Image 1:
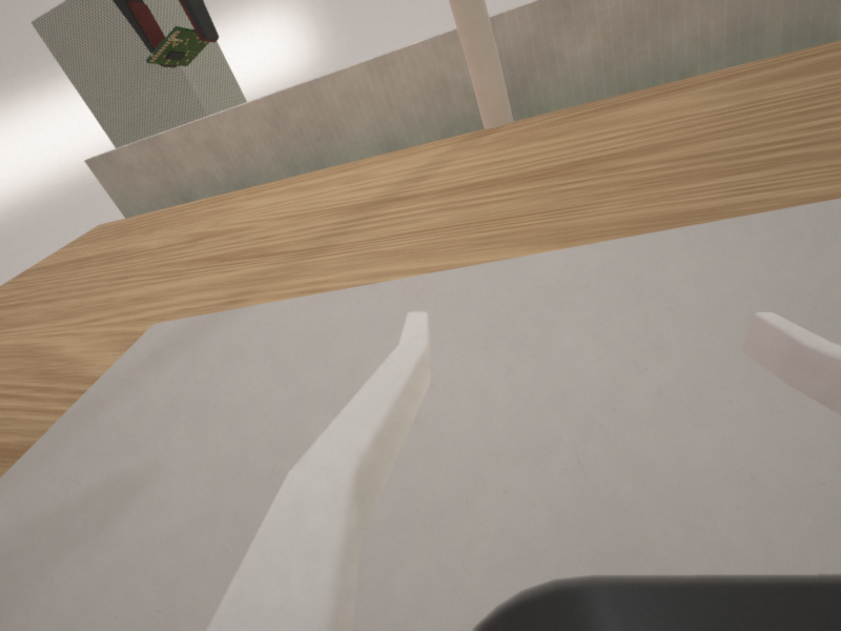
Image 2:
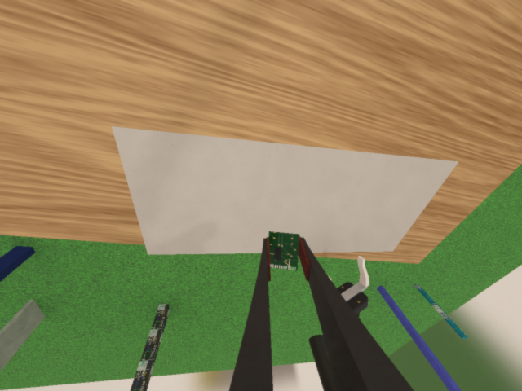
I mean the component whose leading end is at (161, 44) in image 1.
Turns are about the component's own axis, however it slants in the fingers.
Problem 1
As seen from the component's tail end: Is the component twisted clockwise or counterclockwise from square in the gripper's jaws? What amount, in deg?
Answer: 11 deg clockwise

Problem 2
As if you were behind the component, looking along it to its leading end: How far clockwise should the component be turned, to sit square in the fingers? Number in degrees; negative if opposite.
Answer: -11
